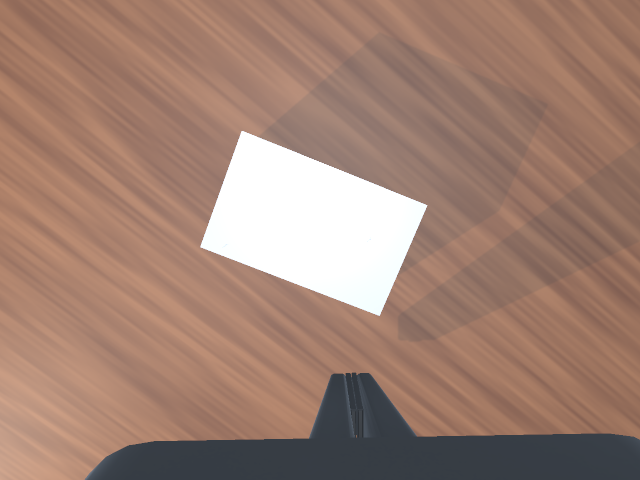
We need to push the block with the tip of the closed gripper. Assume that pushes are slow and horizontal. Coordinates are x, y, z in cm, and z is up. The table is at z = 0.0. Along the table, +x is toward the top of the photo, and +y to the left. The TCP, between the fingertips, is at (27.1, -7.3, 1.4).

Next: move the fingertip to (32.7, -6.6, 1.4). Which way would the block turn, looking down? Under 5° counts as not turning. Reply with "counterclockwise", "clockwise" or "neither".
counterclockwise

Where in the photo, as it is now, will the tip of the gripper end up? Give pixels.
(333, 231)

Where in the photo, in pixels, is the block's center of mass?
(313, 222)
